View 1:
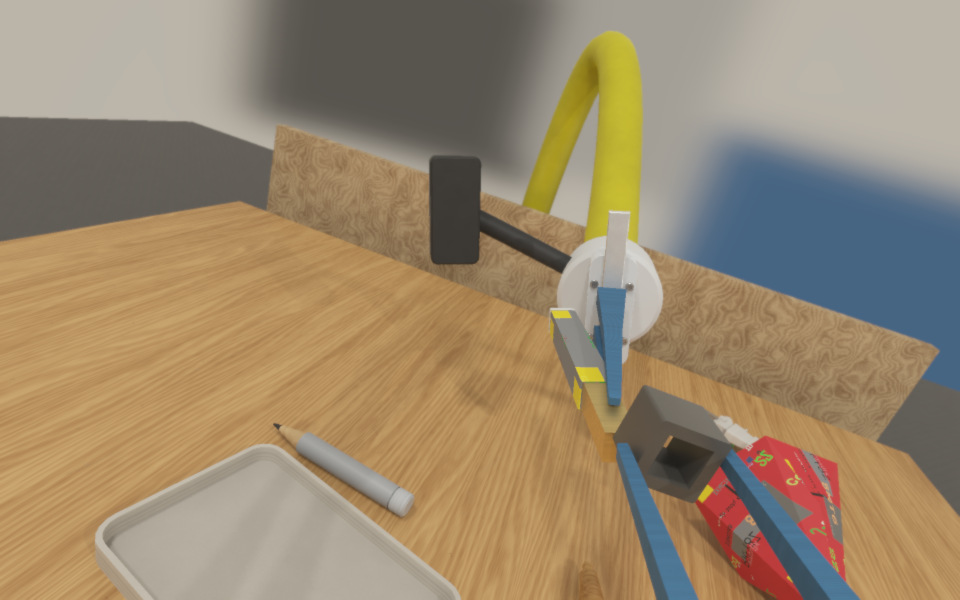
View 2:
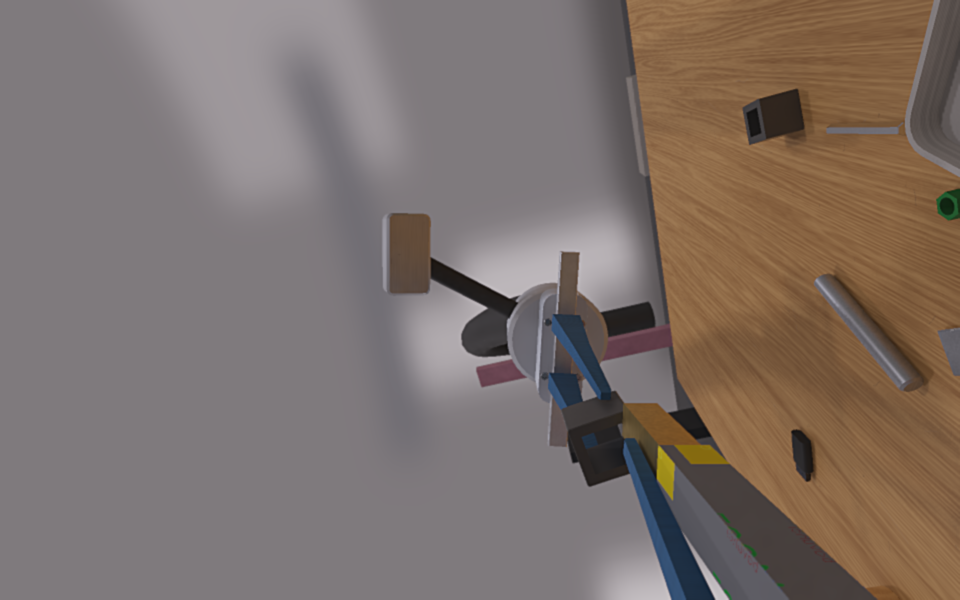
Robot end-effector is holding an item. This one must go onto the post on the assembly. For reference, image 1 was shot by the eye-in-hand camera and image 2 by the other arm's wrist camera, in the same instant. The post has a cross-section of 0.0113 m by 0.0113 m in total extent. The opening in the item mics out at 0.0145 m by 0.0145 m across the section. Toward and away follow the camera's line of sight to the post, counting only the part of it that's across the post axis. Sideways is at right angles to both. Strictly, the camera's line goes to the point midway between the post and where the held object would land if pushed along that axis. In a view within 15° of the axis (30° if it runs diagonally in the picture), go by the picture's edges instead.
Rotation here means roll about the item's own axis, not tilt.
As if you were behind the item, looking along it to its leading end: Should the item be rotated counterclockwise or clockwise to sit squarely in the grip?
Counterclockwise

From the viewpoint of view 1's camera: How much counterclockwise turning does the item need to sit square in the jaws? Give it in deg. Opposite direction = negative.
23

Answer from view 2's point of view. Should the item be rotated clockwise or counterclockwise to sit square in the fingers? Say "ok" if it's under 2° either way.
Clockwise

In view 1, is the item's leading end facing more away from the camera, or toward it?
Away

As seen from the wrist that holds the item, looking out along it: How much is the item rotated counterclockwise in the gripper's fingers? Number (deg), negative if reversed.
-23
